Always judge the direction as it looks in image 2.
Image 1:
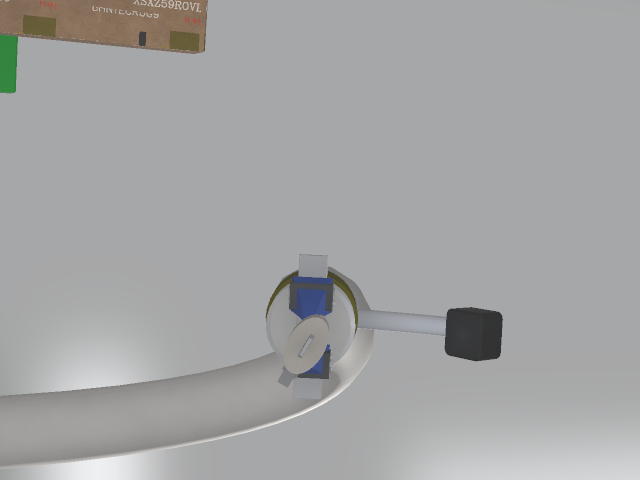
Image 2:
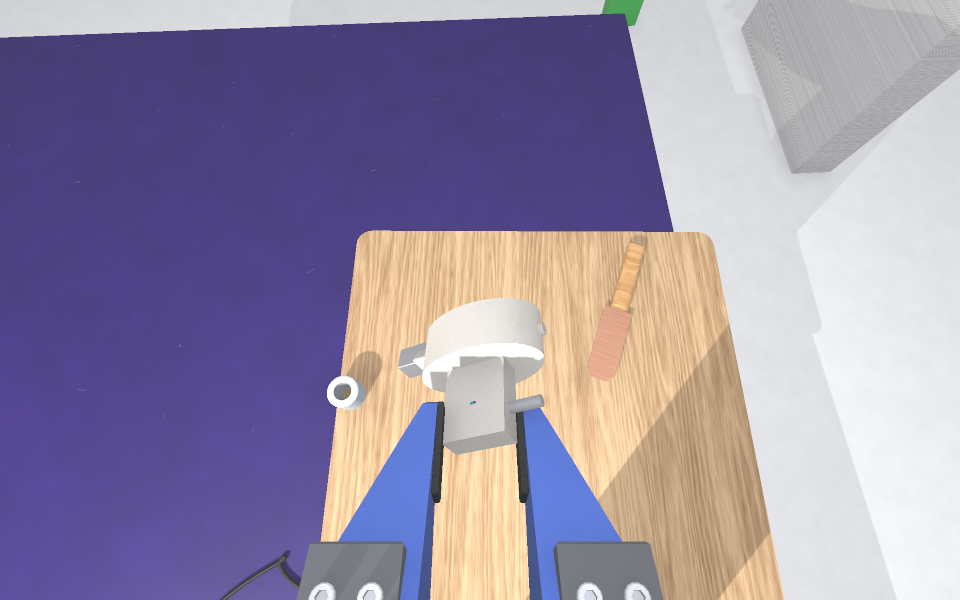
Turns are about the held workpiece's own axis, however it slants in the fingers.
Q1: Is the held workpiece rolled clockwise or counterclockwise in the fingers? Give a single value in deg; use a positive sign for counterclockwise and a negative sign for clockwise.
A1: 28

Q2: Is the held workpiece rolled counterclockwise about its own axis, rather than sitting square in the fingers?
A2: yes
